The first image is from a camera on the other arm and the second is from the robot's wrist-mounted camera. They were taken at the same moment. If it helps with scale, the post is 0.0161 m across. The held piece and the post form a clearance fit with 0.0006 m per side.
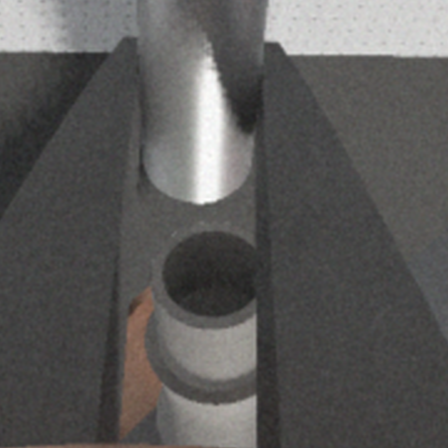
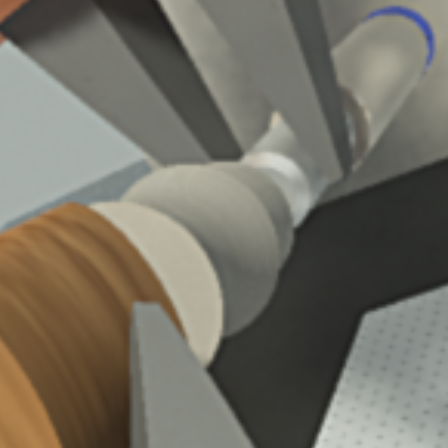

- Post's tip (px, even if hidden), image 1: (197, 164)
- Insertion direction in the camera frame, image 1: [0.01, -0.66, -0.75]
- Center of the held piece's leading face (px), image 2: (227, 227)
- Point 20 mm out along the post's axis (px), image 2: (233, 233)
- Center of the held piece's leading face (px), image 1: (212, 272)
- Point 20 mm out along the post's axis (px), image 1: (194, 233)
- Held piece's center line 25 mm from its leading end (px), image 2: (179, 262)
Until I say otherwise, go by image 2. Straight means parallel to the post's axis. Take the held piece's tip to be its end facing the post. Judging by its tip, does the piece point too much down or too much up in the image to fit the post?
down
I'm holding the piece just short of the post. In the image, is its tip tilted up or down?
Down
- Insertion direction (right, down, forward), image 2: [0.45, -0.40, 0.80]
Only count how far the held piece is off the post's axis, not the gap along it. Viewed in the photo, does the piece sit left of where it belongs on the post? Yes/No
No
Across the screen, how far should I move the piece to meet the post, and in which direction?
1 mm to the left
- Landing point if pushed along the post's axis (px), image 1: (218, 179)
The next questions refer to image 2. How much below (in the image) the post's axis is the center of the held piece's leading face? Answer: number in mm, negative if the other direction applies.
-4
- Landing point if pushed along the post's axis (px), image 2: (271, 177)
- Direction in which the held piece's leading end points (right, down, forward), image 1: [-0.05, -0.73, -0.68]
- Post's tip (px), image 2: (263, 198)
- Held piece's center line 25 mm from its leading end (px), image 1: (217, 349)
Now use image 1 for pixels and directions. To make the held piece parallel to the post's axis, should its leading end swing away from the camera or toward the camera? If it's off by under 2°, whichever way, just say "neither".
Toward
